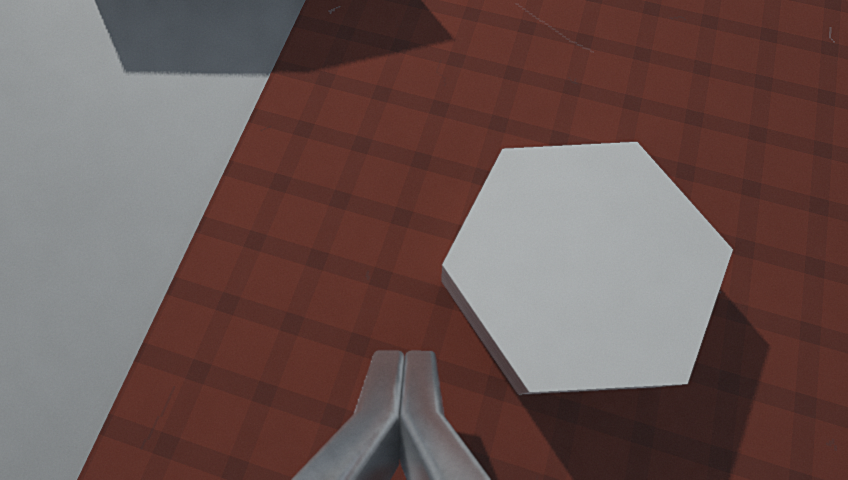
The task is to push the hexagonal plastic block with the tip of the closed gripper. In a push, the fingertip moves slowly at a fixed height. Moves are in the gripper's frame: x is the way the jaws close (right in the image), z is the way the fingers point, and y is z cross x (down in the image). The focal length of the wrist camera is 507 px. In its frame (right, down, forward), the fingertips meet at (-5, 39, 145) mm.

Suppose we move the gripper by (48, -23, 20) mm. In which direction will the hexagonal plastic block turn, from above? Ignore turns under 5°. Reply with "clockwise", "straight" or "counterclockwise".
straight

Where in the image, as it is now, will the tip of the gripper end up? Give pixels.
(566, 275)

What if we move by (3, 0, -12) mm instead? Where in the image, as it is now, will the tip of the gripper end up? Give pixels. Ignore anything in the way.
(415, 406)

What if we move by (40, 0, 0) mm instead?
(544, 379)
